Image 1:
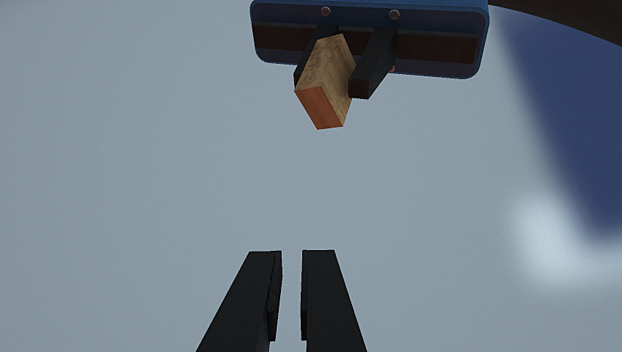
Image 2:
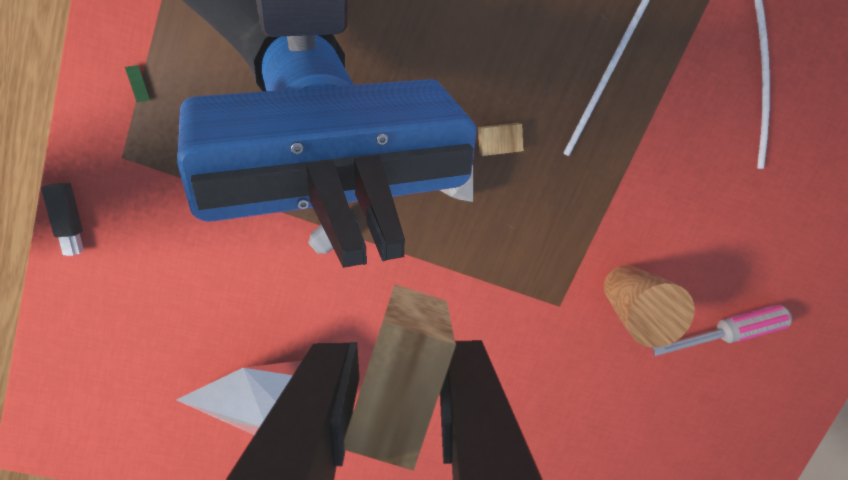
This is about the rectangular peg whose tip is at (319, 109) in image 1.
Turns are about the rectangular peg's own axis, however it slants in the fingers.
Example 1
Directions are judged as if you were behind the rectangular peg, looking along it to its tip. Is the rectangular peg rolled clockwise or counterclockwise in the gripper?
clockwise

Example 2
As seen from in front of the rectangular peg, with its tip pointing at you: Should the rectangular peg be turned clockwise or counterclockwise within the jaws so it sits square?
clockwise

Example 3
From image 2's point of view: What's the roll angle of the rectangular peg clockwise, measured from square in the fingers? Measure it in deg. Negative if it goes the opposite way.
19
